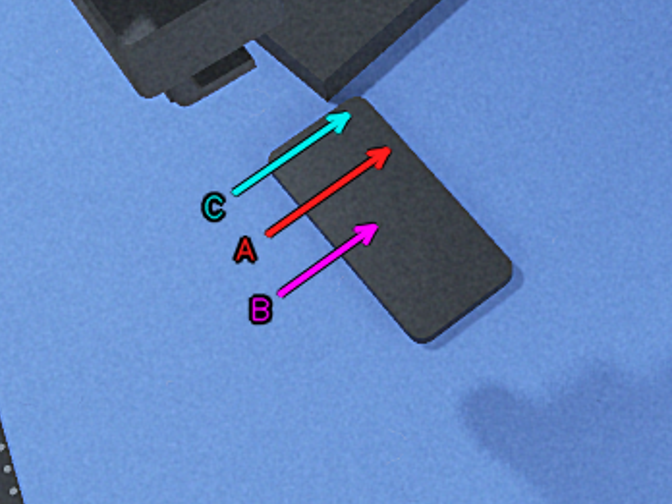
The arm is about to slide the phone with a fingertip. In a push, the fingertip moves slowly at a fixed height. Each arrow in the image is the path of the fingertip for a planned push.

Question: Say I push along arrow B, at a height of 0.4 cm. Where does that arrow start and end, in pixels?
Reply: From (280, 293) to (373, 226)

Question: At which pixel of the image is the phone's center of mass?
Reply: (388, 216)

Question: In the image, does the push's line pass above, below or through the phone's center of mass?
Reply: Through it

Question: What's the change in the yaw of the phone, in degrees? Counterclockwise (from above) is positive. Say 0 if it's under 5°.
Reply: 0
